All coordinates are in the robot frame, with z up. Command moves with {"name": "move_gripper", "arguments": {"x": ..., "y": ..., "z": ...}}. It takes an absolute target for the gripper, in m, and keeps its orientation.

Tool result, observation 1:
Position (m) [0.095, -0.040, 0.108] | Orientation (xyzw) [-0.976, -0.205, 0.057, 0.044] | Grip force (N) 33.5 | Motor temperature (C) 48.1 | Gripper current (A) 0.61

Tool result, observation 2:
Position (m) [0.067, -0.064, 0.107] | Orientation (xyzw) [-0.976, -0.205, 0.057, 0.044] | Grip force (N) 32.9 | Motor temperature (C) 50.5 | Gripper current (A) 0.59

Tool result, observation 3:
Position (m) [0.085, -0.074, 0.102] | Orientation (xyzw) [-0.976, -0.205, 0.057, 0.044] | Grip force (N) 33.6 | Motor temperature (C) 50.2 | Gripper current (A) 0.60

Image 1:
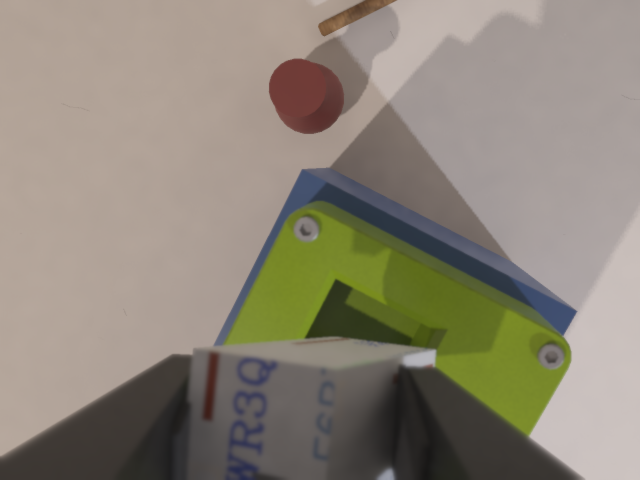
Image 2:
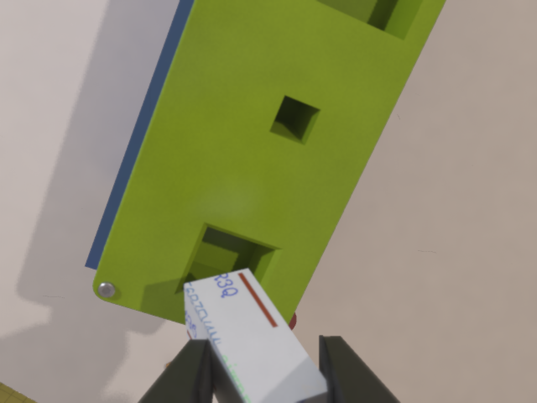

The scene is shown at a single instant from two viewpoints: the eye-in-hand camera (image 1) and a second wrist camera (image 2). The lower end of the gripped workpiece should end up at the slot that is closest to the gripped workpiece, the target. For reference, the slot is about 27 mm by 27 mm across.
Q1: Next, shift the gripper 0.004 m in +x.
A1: {"name": "move_gripper", "arguments": {"x": 0.089, "y": -0.074, "z": 0.102}}
